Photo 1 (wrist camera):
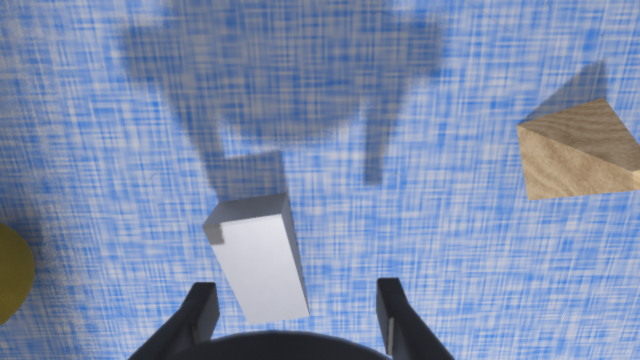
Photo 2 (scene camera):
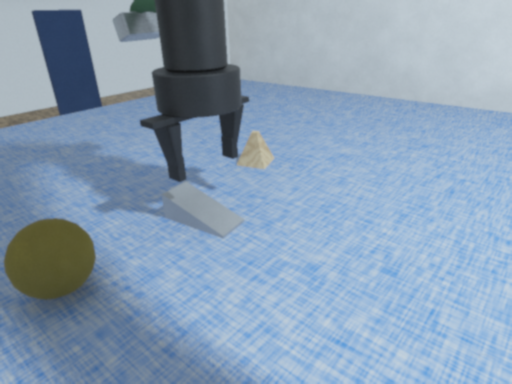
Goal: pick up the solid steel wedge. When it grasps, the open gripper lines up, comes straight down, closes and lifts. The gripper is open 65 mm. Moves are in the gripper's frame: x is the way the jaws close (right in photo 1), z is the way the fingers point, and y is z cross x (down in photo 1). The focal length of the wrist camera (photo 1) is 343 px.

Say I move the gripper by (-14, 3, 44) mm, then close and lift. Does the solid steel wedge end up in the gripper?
Yes

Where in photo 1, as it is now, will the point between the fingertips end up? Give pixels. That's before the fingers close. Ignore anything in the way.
(275, 250)

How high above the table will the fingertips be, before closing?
6 mm
